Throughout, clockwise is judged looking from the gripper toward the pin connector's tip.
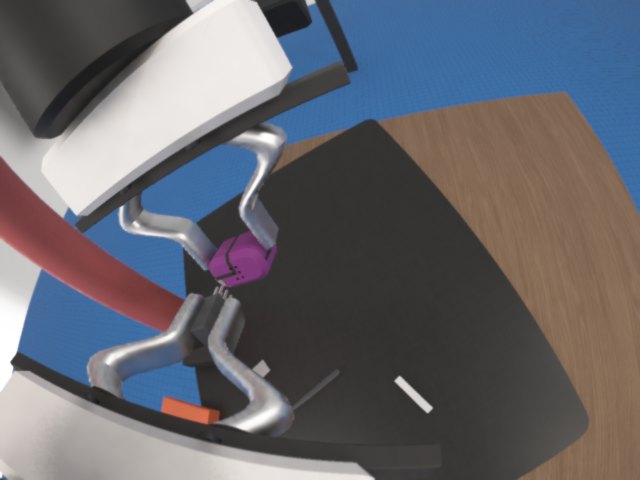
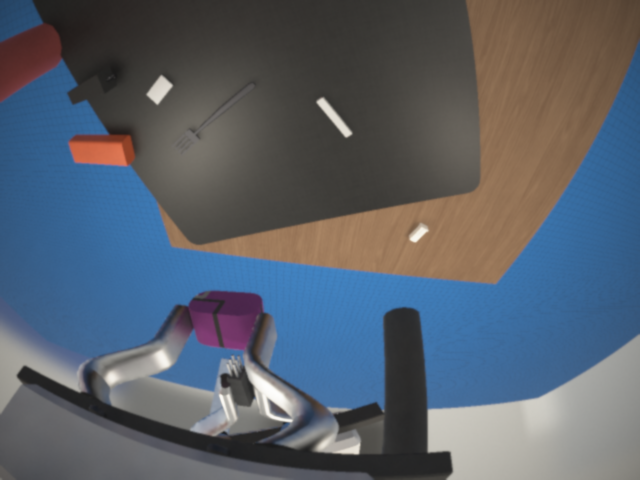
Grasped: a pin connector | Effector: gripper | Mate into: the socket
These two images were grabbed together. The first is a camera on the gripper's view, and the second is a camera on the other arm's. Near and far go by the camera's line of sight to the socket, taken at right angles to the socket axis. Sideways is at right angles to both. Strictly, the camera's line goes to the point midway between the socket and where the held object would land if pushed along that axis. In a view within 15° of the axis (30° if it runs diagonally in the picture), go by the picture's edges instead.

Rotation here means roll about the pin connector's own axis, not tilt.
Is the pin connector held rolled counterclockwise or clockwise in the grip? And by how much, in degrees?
Counterclockwise, 26°
